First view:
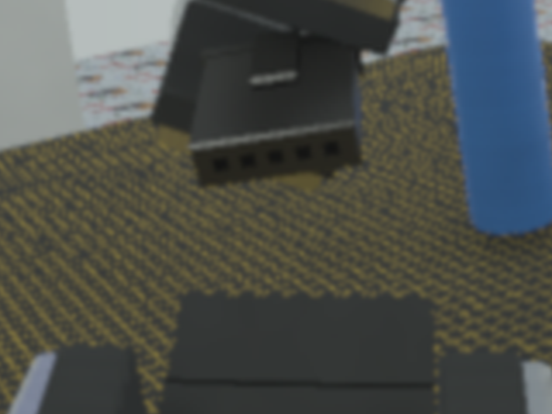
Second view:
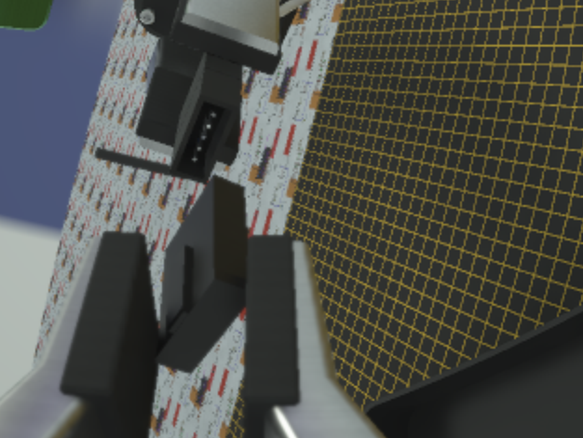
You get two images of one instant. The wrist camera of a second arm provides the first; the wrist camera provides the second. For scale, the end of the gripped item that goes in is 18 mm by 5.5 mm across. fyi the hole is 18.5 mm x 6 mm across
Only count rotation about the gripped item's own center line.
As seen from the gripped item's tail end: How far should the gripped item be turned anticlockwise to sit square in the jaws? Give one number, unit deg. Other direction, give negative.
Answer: +29.1
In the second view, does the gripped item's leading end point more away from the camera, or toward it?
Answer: Away
